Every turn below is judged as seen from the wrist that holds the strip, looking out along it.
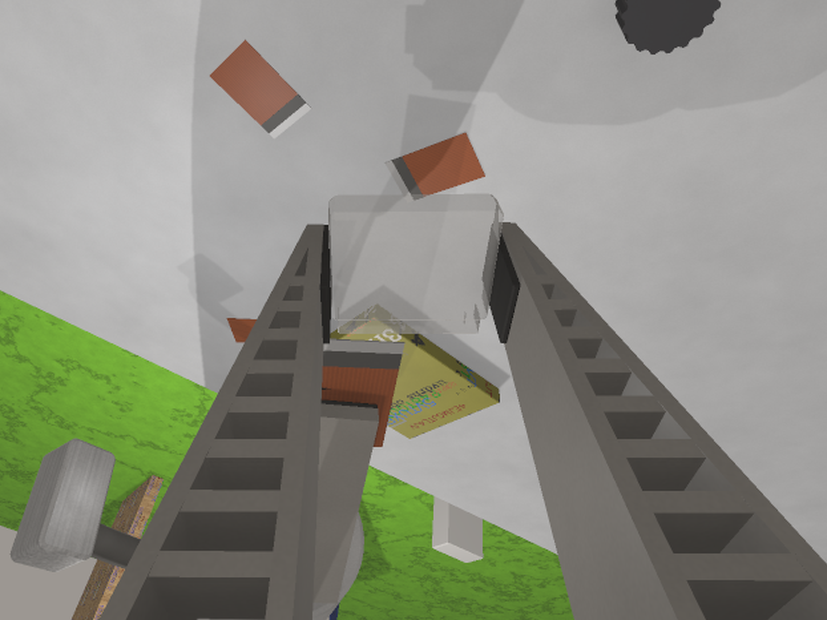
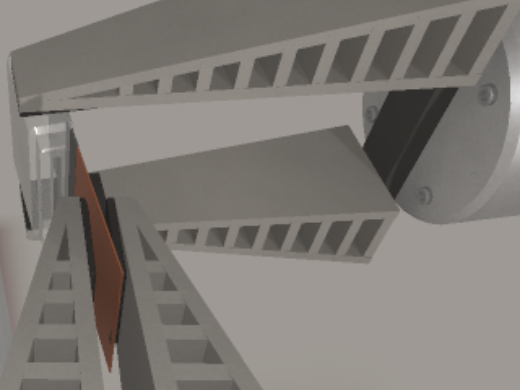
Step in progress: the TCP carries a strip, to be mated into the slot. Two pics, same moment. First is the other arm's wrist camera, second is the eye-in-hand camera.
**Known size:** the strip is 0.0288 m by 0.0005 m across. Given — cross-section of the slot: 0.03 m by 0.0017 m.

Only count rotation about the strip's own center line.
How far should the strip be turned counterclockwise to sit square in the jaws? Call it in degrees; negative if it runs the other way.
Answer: -1
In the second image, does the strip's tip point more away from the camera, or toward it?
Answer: Away
